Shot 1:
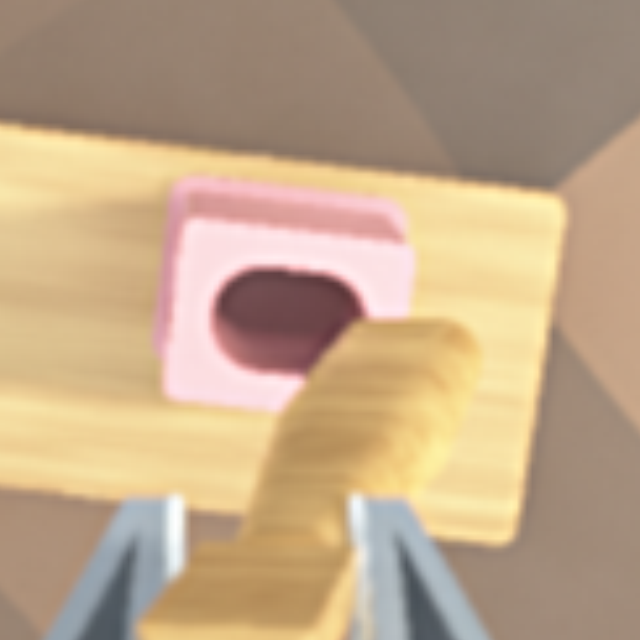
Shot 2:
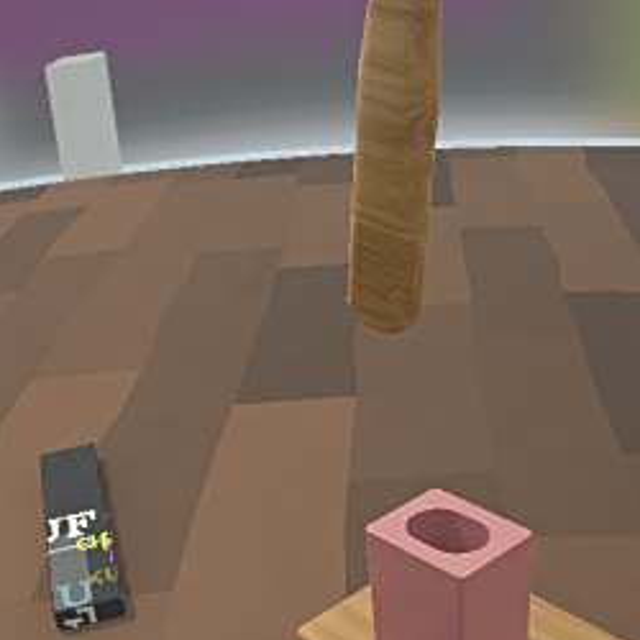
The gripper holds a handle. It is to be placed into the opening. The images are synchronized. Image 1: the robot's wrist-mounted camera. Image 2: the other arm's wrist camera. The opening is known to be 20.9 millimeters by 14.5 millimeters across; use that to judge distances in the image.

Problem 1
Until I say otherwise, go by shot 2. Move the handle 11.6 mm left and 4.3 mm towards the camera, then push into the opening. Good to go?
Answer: Not yet. That move goes the wrong way. Swing the handle's back end 7 deg left and 7 deg away from the camera, pivoting on its leading end. Turn it 8 deg clockwise, as seen from its back end. Move the handle 11.6 mm right and 4.3 mm towards the camera. Then guide it straight in.
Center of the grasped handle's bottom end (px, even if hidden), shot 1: (412, 355)
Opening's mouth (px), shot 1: (289, 322)
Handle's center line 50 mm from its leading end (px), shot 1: (366, 430)
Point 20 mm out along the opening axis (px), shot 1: (295, 347)
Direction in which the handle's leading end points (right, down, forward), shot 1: [0.14, -0.20, 0.97]
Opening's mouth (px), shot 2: (447, 530)
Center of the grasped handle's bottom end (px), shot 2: (382, 324)
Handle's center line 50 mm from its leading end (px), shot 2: (398, 92)
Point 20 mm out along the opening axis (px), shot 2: (445, 451)
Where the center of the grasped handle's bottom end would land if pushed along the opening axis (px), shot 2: (395, 522)
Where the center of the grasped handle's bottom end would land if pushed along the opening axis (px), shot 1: (380, 292)
